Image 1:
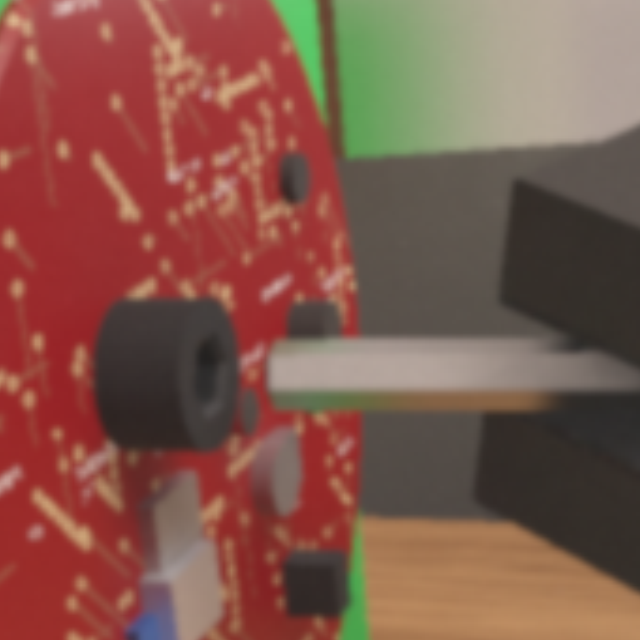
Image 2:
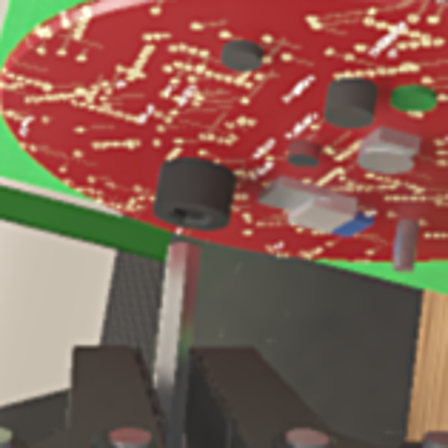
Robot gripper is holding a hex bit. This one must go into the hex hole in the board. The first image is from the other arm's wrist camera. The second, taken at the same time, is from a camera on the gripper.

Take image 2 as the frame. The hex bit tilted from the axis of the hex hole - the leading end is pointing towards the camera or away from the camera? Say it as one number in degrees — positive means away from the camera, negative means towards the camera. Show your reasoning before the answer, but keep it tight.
If it were straight, the hex bit would be seen about 72° from end-on
It's seen about 65° from end-on
Its back end leans 72 - 65 = 7° towards the camera, so its leading end points away from the camera
Final answer: 7
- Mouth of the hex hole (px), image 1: (211, 375)
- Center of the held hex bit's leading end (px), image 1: (271, 375)
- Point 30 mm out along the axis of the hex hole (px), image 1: (577, 376)
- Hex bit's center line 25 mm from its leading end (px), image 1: (587, 373)
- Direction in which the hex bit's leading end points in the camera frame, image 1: [-0.97, -0.03, 0.24]
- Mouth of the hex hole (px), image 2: (190, 216)
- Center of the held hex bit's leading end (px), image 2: (184, 247)
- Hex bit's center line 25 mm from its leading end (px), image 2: (169, 396)
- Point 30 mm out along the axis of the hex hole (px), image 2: (157, 397)
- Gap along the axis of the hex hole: 5.3 mm
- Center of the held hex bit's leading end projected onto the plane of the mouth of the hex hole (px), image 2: (190, 216)
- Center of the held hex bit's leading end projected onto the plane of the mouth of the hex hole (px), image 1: (210, 374)
